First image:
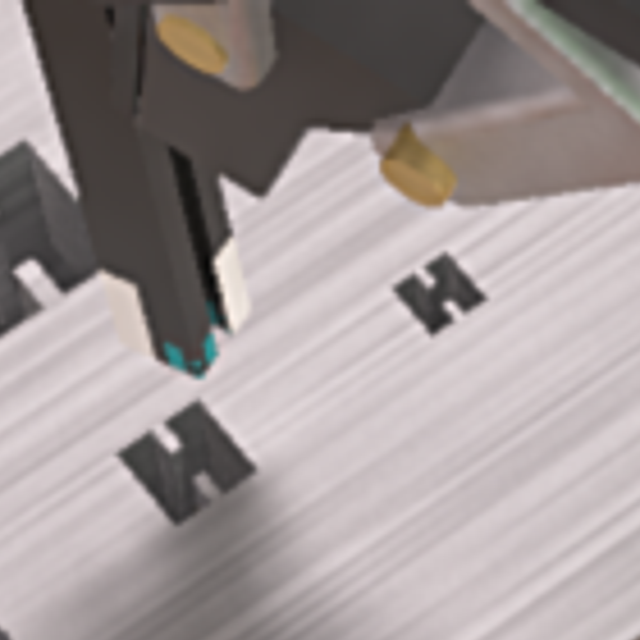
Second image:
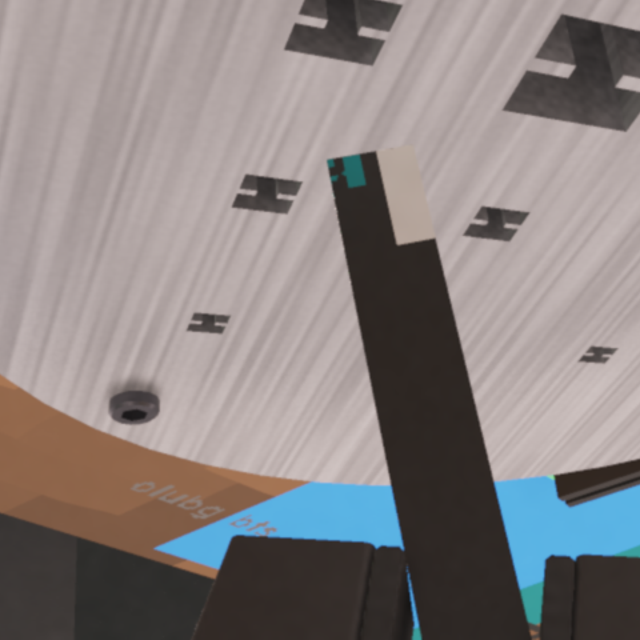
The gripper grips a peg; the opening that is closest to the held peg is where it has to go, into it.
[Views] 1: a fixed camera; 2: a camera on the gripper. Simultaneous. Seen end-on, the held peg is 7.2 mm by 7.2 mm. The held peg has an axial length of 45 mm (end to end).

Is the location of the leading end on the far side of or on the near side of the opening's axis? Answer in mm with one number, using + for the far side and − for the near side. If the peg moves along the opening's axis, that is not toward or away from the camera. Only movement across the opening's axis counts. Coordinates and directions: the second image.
4.1

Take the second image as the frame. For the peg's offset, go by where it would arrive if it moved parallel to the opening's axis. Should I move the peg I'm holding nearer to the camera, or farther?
I should move it nearer.

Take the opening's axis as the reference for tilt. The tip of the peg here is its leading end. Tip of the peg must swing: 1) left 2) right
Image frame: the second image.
2

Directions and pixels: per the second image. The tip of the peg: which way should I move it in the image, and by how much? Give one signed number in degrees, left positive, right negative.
-5°

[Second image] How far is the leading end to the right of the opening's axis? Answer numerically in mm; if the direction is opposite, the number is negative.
1.2

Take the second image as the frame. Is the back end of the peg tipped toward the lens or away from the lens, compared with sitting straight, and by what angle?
Away from the lens, 2°

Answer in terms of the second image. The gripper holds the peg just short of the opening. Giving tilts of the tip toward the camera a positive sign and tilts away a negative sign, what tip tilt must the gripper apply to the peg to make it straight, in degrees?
-2°

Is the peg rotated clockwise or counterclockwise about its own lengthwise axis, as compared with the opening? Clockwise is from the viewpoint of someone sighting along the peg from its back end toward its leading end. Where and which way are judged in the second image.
Counterclockwise

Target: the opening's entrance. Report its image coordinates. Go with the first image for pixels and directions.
(187, 462)

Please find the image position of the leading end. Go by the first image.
(185, 328)

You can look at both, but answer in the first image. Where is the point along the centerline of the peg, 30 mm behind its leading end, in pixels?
(118, 69)

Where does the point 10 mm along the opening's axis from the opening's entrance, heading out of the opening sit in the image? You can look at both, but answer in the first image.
(174, 398)

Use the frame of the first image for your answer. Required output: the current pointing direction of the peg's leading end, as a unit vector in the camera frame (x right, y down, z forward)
[0.03, 0.38, 0.93]

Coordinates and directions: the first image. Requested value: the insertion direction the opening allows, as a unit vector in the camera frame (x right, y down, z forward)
[-0.03, 0.31, 0.95]

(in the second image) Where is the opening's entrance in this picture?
(342, 27)

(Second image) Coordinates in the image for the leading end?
(373, 174)

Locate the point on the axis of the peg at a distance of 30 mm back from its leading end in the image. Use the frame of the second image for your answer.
(444, 501)

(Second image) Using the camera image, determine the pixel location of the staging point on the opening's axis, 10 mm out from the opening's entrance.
(352, 116)

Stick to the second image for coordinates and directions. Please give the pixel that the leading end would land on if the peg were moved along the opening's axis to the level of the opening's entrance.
(360, 58)

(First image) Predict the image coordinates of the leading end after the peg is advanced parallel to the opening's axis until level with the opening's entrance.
(202, 415)

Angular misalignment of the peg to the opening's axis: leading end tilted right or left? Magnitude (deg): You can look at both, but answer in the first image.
Right, 2 degrees

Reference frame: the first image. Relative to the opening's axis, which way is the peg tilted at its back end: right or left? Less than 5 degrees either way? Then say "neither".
neither

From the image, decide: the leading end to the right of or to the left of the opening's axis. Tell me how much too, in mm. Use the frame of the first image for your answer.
Right, 1.9 mm

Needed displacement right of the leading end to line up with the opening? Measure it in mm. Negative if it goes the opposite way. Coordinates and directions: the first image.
-1.9
